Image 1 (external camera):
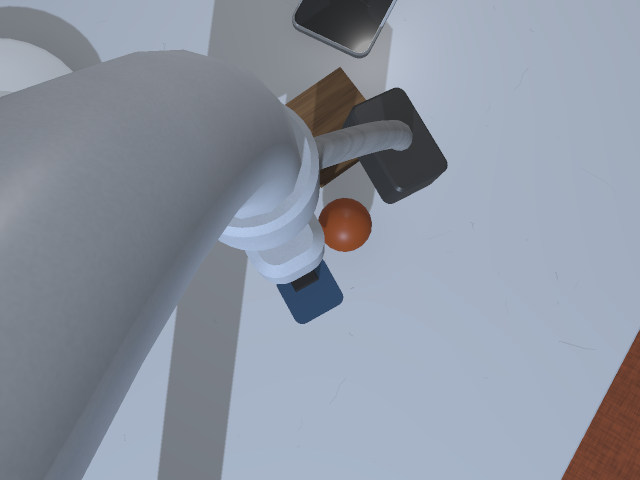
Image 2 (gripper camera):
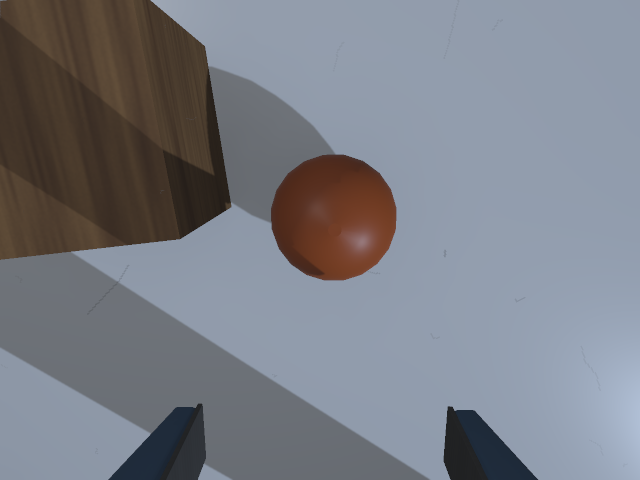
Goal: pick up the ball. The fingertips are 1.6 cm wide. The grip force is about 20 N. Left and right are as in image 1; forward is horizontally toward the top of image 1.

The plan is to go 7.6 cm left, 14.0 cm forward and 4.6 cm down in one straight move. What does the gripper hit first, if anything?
Nothing
